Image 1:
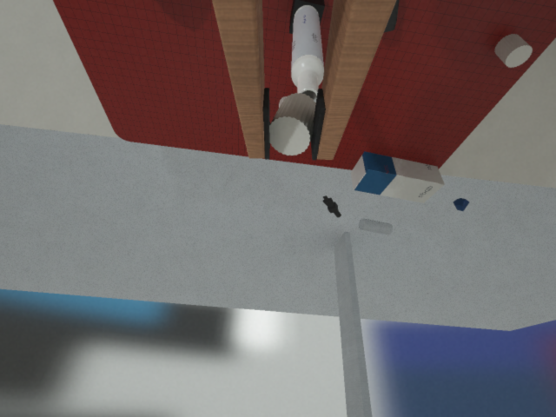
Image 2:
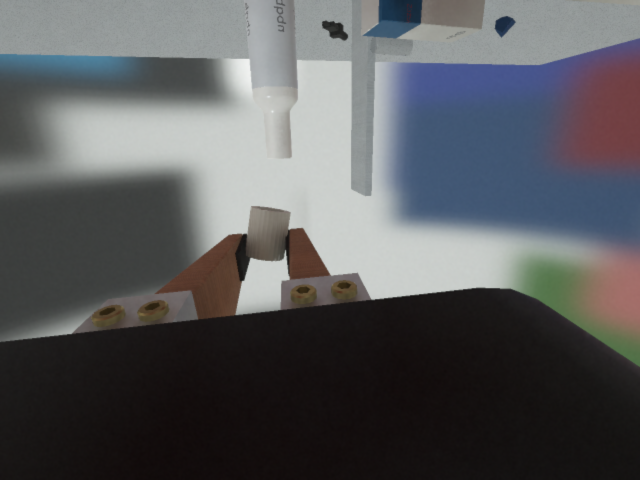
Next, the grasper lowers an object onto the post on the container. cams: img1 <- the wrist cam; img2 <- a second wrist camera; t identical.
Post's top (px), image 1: (308, 98)
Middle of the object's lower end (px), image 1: (299, 112)
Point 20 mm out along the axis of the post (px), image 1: (308, 122)
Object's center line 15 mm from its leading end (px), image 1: (292, 128)
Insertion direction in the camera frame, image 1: [0.05, -0.81, 0.58]
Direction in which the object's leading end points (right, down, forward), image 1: [0.25, -0.71, 0.66]
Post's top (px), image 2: (279, 158)
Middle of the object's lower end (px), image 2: (271, 209)
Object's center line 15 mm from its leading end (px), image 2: (266, 241)
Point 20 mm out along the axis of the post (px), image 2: (282, 202)
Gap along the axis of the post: 21.6 mm
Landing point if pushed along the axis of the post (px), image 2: (267, 159)
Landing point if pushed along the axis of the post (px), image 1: (299, 86)

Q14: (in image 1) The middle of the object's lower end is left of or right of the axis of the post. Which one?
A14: Left

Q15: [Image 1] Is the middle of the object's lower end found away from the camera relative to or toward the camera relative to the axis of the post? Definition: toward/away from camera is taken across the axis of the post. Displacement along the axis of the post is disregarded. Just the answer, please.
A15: Toward

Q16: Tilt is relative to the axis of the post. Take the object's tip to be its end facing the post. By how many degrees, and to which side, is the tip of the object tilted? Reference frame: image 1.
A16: 10.9° to the right

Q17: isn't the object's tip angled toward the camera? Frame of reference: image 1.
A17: no

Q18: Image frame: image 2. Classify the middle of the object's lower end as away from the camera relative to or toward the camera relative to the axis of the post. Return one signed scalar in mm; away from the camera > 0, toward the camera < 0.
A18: -6.1

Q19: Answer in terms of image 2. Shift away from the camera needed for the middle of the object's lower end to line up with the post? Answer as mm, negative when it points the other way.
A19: 6.1
